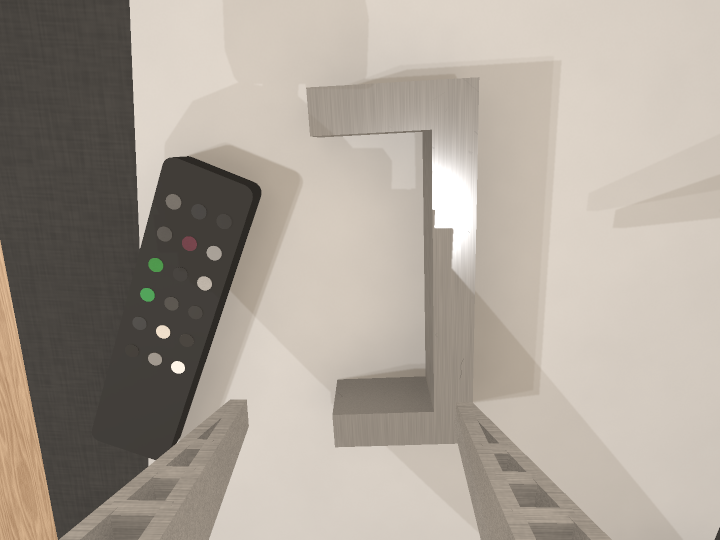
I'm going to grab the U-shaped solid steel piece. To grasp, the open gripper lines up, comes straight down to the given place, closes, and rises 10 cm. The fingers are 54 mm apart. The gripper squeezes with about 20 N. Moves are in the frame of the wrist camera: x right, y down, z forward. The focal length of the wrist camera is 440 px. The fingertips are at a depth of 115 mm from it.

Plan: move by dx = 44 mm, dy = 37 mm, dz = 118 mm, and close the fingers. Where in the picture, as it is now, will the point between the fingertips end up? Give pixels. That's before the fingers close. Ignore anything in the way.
[438, 411]

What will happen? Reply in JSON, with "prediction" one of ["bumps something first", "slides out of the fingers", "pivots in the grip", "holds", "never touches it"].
{"prediction": "bumps something first"}

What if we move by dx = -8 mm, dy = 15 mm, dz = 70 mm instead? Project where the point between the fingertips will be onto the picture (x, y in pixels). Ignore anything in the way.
[335, 395]

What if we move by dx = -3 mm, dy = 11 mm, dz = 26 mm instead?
[342, 423]
